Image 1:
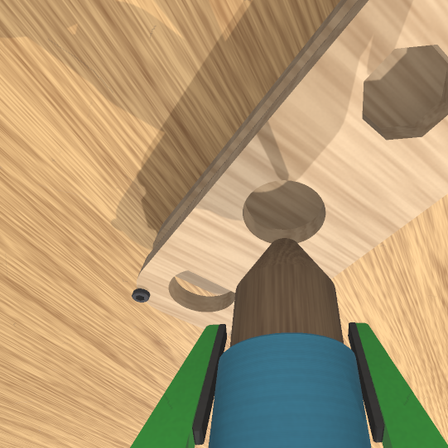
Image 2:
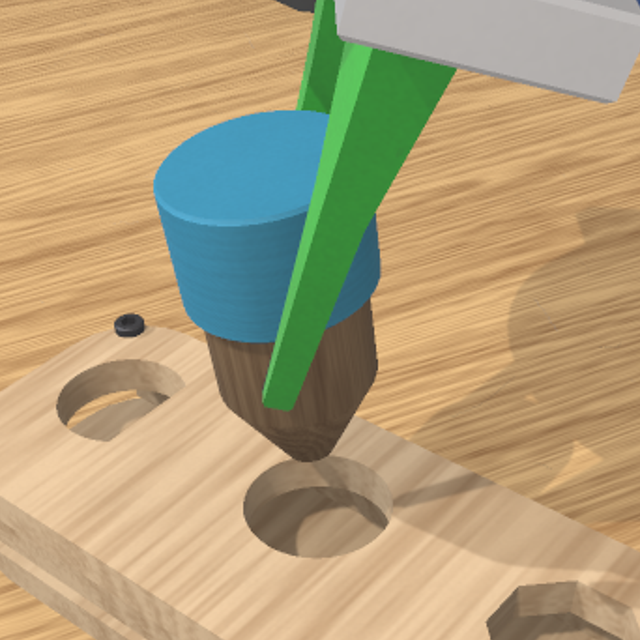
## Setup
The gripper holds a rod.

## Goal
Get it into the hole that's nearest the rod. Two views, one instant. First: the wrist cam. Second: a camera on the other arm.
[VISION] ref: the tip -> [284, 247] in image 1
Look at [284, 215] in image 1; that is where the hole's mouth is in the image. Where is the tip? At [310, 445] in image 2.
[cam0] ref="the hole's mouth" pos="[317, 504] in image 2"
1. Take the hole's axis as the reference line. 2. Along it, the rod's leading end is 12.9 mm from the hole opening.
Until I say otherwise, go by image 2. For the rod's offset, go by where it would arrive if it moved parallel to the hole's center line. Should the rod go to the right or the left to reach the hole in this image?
The right
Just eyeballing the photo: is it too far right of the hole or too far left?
It's too far left.
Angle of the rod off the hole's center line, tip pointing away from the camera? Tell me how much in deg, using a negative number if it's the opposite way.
1
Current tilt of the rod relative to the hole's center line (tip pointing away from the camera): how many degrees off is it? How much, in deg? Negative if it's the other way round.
1
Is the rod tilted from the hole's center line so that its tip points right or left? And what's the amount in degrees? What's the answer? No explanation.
7° right
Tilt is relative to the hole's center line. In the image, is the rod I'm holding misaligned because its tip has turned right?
Yes
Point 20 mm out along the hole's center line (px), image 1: [284, 264]
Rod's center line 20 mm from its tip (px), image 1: [286, 315]
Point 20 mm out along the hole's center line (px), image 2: [315, 410]
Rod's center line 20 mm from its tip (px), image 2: [292, 343]
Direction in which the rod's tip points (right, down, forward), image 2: [0.17, 0.65, 0.74]
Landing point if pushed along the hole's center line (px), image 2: [312, 504]
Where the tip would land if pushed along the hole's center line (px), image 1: [284, 217]
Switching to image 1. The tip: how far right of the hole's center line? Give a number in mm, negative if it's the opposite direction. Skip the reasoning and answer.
0
